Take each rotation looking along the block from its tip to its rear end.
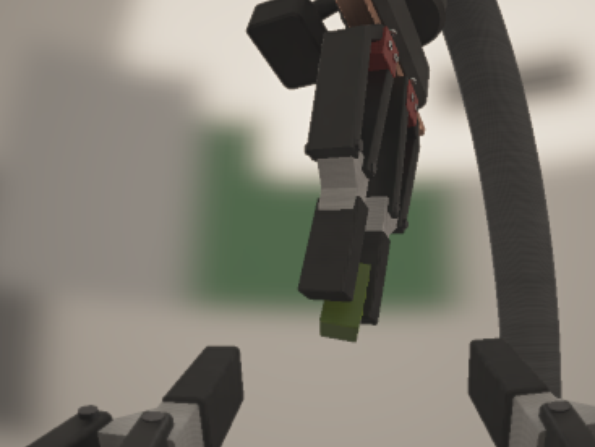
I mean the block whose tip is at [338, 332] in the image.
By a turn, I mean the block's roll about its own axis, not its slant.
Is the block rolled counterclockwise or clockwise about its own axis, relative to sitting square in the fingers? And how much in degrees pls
22 degrees clockwise
